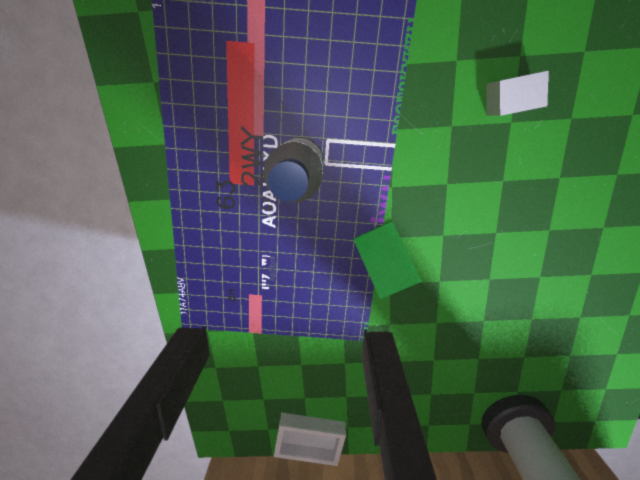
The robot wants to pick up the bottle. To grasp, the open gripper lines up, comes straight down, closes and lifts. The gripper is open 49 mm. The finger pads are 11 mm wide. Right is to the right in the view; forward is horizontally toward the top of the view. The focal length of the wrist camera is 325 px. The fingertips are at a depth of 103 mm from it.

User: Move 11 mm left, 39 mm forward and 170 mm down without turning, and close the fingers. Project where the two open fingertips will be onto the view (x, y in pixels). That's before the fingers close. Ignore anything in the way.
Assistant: (263, 155) and (328, 156)

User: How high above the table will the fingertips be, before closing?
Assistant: 91 mm

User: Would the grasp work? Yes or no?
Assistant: No
